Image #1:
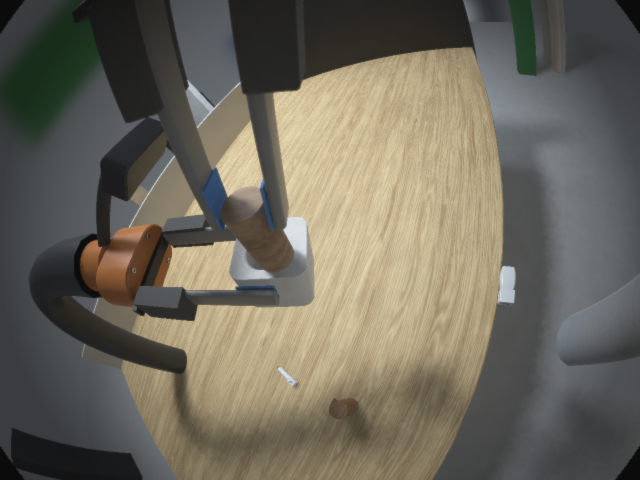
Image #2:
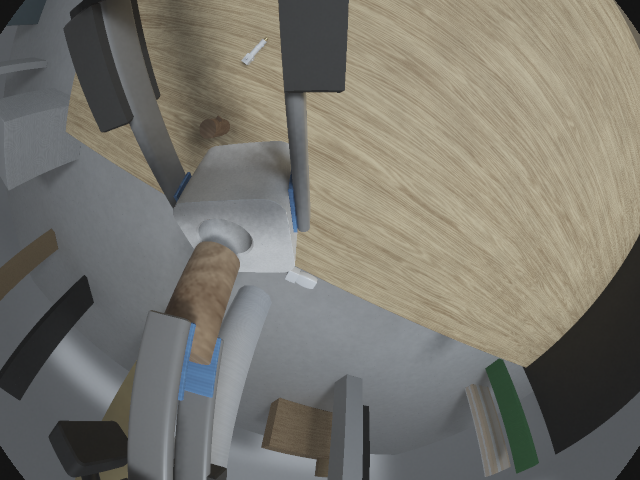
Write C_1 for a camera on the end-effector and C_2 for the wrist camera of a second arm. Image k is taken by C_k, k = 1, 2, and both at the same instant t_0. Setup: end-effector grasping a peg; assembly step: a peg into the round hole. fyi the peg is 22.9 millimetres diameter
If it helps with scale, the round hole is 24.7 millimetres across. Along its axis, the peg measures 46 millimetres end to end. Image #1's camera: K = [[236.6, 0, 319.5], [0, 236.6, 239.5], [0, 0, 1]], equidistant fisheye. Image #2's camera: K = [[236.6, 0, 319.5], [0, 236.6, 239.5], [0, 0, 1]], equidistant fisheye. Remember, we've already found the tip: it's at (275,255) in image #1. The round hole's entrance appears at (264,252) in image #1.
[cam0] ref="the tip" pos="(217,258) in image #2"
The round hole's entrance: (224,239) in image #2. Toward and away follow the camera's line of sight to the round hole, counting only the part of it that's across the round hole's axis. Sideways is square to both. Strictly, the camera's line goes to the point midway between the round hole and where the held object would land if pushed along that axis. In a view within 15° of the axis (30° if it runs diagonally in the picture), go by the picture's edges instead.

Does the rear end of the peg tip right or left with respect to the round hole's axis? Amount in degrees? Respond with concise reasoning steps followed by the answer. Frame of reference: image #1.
Tip at (275,255)
30 mm back along its center line: (255,225)
If it were straight, that would be at (262,221)
The difference has a component of 8.0 px left
At about 1.97 px/mm, that's 8.0 / 1.97 = 4.1 mm
Its rear end leans asin(4.1 / 30) = 8° that way, so its tip points right
Answer: Left, 8°

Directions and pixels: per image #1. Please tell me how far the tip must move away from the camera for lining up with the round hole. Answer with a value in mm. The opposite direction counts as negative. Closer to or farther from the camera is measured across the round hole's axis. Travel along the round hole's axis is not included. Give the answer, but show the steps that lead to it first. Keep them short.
Image #1: tip at (275,255), round hole at (264,252)
Image #2: tip at (217,258), round hole at (224,239)
Let g be the gap along the axis, d the offset away from image #1's camera, and s the offset to the right in image #1
s ≈ 5.9 mm
In image #1 it looks -4.5 mm out along the axis: 0.65 g + 0.76 d - 0.02 s = -4.5
In image #2 it looks 9.4 mm out along the axis: 0.82 g - 0.45 d + 0.34 s = 9.4
Solving: g = 4.0 mm, d = -9.2 mm
Answer: 9.2

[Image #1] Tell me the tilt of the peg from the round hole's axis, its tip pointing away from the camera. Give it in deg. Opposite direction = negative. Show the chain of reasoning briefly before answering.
If it were straight, the peg would be seen about 38° from end-on
It's seen about 38° from end-on
Its rear end leans 38 - 38 = 0°
Answer: 0
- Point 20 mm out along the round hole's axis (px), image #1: (254,232)
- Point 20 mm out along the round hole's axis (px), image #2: (212,280)
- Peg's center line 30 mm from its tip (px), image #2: (194,316)
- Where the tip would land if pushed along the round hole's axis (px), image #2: (219,251)
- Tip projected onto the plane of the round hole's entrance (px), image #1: (277,259)
